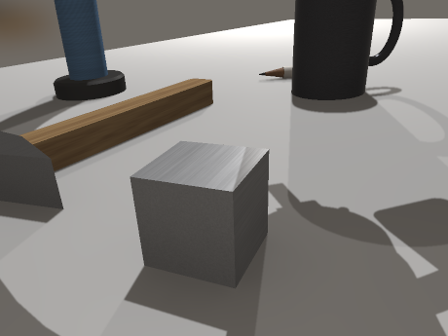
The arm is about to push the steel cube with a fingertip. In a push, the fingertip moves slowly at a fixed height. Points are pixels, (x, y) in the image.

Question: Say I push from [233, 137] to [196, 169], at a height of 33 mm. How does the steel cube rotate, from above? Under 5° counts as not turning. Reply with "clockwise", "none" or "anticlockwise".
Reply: anticlockwise
